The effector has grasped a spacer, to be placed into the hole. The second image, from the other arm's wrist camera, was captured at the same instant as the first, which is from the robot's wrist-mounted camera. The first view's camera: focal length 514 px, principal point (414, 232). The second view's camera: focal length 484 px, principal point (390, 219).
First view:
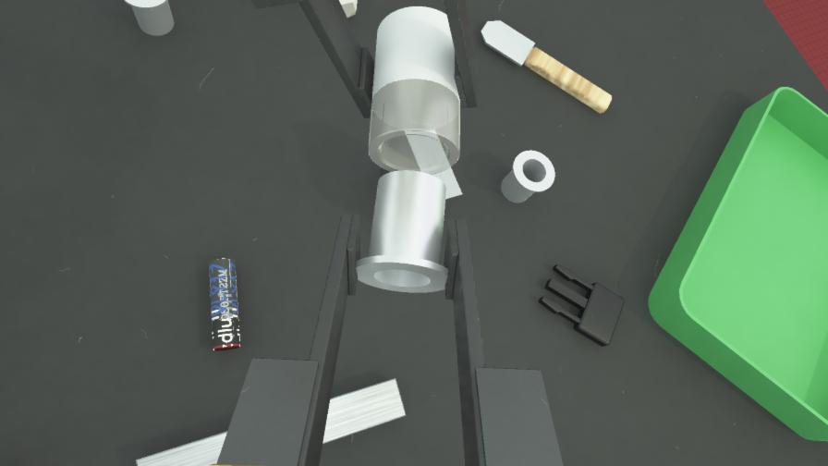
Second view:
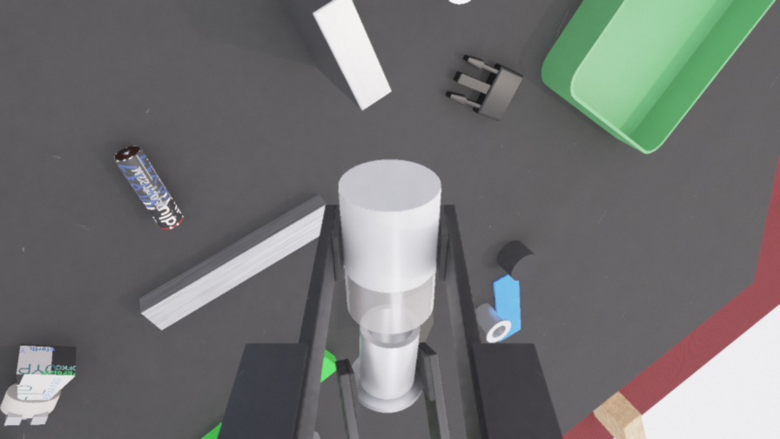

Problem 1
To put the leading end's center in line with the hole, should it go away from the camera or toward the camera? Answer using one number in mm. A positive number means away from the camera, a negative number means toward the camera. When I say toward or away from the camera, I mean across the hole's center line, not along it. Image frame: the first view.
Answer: 0
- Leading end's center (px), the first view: (412, 187)
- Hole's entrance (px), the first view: (413, 154)
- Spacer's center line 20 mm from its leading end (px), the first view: (405, 245)
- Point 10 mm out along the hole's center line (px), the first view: (412, 182)
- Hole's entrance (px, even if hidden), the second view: (390, 301)
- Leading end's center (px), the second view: (390, 325)
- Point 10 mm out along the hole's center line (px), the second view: (390, 321)
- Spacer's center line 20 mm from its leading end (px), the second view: (387, 362)
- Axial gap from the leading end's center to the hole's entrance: 12 mm
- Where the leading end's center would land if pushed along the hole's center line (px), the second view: (389, 301)
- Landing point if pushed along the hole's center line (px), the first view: (413, 154)

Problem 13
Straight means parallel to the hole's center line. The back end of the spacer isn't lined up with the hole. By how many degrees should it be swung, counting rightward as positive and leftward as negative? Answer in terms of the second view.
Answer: +3°
